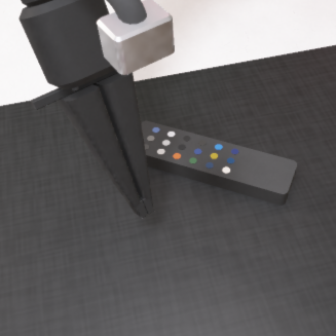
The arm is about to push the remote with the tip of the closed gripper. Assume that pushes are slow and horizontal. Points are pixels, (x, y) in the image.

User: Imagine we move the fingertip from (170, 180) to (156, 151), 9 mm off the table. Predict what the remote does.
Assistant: It slides, and turns clockwise by about 15° (seen from above).
